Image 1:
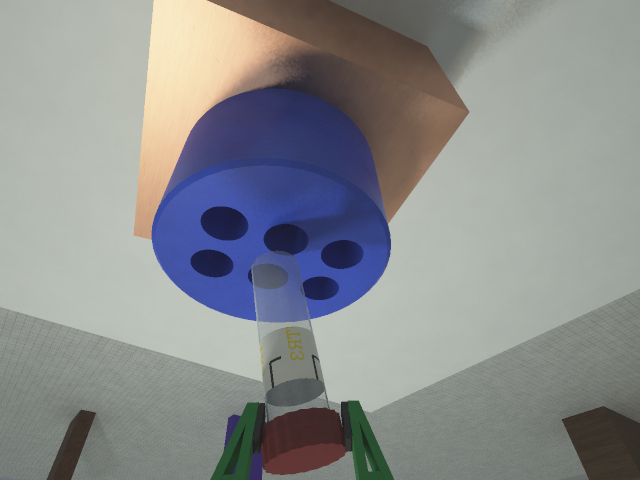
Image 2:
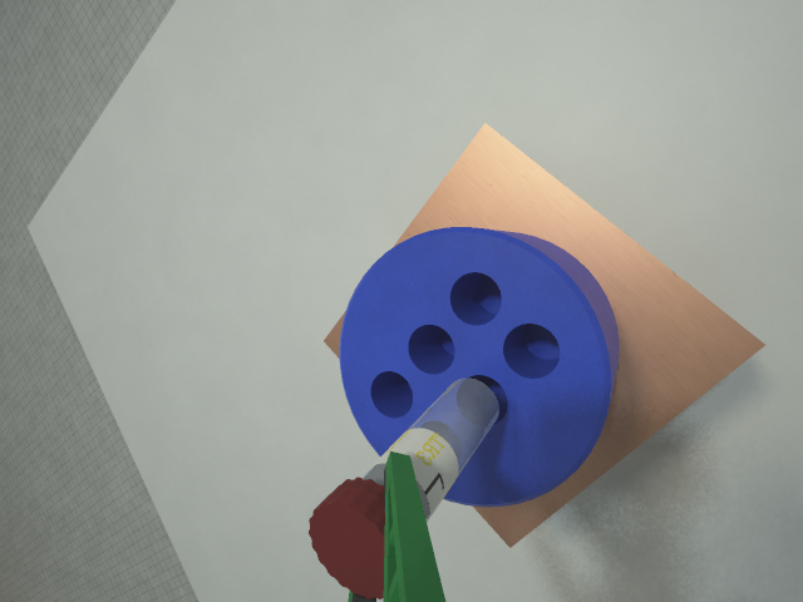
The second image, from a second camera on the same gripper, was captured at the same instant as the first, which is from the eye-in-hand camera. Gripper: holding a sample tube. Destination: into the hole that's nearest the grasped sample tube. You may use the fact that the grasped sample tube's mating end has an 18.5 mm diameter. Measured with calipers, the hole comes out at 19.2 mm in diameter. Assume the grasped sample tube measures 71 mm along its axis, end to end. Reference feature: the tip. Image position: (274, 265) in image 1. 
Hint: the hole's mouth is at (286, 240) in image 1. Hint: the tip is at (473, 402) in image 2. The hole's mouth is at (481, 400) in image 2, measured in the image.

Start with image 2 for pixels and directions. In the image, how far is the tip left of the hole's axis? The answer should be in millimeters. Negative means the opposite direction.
-2

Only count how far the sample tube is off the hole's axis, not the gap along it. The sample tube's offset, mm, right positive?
2 mm

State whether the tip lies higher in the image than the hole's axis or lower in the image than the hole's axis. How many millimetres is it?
4 mm higher

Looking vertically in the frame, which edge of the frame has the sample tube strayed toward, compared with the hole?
The top edge

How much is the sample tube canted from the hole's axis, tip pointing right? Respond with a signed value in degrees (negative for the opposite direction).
3

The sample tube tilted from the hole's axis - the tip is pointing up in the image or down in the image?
Up

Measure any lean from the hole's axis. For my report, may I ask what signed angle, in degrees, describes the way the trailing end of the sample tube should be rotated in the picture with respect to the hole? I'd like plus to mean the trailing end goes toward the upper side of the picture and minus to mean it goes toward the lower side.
+10°
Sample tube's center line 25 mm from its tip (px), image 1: (283, 317)
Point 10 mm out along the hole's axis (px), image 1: (285, 257)
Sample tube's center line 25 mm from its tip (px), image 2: (442, 440)
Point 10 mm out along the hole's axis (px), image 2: (472, 409)
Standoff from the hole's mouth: 14 mm
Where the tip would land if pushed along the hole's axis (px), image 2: (485, 391)
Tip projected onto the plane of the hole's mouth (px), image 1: (276, 240)
